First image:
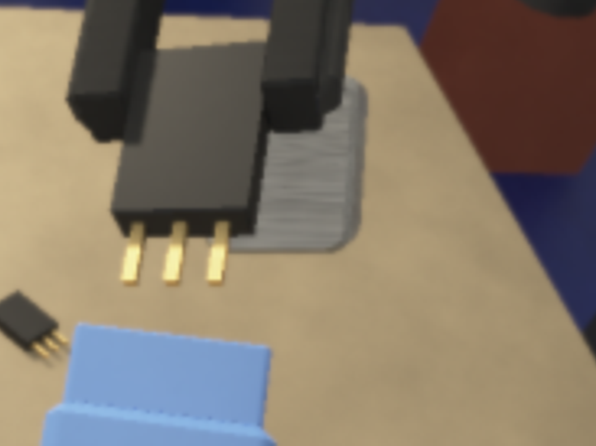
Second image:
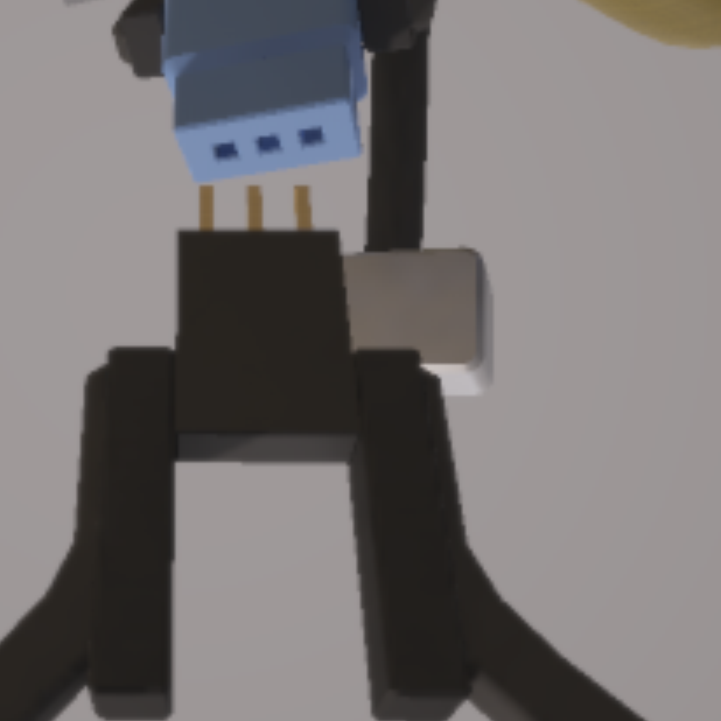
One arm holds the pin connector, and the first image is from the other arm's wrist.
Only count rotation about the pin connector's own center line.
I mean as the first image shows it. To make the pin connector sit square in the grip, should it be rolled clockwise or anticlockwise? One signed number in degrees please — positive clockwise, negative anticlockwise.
0
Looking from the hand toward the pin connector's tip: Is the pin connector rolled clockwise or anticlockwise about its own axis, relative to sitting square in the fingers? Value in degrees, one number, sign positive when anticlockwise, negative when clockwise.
0
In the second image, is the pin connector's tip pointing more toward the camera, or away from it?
Away
